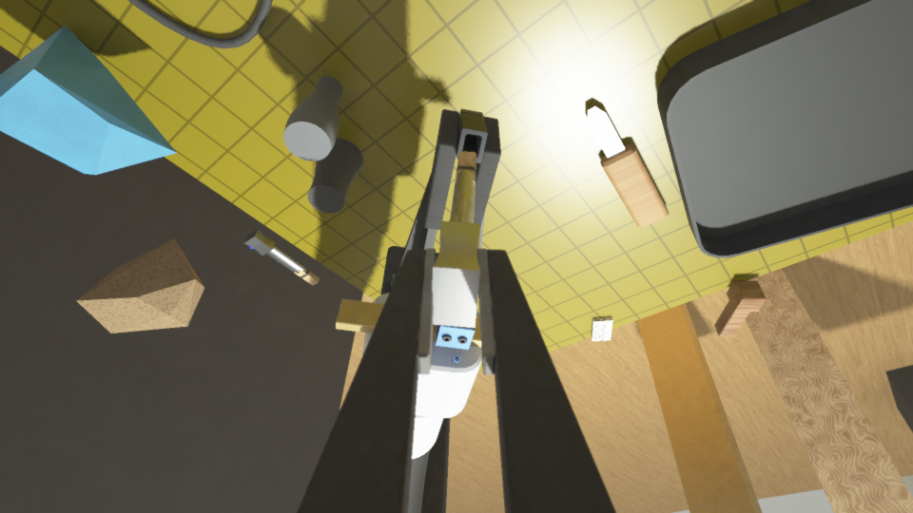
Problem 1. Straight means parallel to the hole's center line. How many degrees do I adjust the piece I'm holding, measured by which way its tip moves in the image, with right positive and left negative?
-4°
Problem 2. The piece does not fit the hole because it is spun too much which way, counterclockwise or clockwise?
counterclockwise
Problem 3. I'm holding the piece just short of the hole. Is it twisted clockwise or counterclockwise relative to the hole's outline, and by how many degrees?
Counterclockwise, 7 degrees.
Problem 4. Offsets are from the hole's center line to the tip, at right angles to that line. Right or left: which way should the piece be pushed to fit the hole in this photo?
It should be pushed to the right.
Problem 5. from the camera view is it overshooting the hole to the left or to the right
to the left
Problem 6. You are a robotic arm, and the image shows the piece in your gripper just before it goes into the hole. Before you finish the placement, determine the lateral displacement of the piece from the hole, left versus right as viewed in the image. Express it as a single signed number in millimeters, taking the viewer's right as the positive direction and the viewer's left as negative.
-2.2 mm
